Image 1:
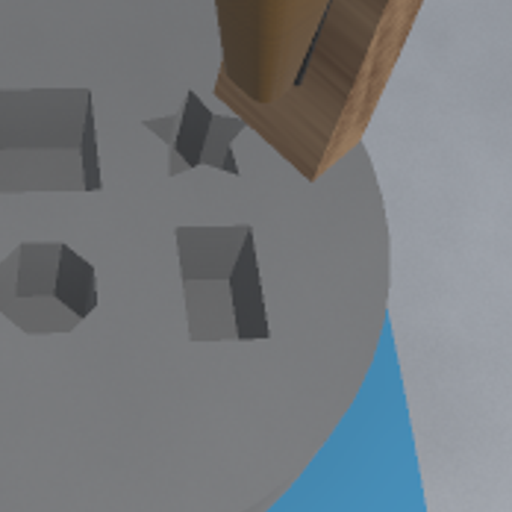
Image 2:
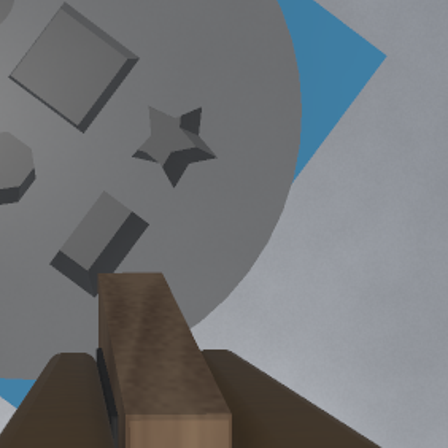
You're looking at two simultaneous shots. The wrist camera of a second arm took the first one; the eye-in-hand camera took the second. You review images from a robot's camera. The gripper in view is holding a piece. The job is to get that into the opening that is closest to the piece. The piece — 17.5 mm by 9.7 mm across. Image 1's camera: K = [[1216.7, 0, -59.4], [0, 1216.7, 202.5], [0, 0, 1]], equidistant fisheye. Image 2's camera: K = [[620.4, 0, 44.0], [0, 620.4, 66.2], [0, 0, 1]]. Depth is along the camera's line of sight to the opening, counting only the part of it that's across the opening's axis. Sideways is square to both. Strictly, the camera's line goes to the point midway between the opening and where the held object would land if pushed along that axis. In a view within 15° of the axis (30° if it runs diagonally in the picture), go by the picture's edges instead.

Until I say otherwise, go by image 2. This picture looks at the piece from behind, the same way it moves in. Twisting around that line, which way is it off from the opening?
Counterclockwise.
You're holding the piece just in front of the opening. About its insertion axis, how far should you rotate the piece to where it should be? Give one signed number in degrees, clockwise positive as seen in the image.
+38°
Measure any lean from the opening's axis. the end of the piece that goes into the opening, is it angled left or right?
right
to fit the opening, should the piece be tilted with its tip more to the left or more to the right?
left
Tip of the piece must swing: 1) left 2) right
1
